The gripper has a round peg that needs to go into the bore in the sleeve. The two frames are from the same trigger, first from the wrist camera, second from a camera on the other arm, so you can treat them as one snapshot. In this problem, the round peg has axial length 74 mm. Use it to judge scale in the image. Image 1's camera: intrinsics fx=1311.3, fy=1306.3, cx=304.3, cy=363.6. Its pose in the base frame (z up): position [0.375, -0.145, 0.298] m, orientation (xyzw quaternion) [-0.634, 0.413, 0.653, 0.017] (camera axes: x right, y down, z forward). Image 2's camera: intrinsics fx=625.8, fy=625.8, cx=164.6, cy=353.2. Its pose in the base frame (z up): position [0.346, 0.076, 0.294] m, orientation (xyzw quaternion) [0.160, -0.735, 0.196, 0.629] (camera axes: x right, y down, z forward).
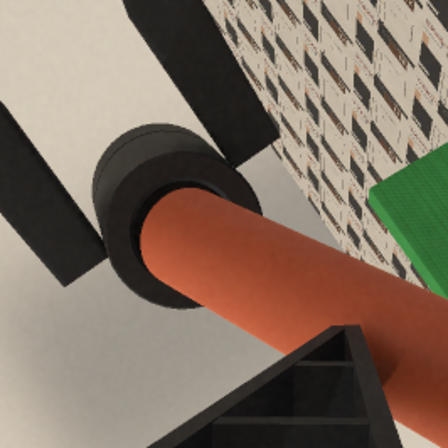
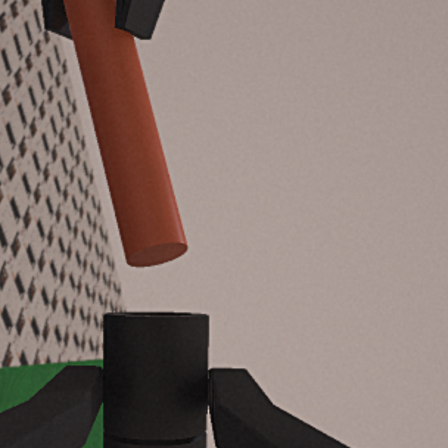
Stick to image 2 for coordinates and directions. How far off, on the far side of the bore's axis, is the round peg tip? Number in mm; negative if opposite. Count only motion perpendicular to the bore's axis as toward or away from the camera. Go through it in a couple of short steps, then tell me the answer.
Image 2: tip at x=157, y=255, bore at x=156, y=313
Image 1: tip at x=186, y=237, bore at x=185, y=232
Let g be the gap along the axis, d the offset away from image 2's camera, and s the offset to the right in image 2
s ≈ 0.1 mm
In image 2 it looks 13.7 mm out along the axis: 1.0 g + 0.05 d = 13.7
In image 1 it looks 0.7 mm out along the axis: 0.22 g + 0.97 d + 0.1 s = 0.7
Solving: g = 13.8 mm, d = -2.4 mm
Answer: -2.4
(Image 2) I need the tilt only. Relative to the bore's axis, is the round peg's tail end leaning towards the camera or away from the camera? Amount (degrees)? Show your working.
If it were straight, the round peg would be seen about 93° from end-on
It's seen about 108° from end-on
Its tail end leans 108 - 93 = 15° away from the camera, so its tip points towards the camera
Answer: 15° away
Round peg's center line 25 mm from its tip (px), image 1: x=273, y=282
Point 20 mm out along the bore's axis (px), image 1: x=200, y=257
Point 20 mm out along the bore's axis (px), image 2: x=157, y=229
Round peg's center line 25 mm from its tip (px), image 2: x=133, y=158
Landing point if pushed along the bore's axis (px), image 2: x=156, y=314
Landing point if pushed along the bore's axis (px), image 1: x=176, y=220
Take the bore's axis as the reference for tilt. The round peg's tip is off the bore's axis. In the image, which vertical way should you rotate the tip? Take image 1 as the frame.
Down
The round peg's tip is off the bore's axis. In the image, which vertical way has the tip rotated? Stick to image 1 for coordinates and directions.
Up
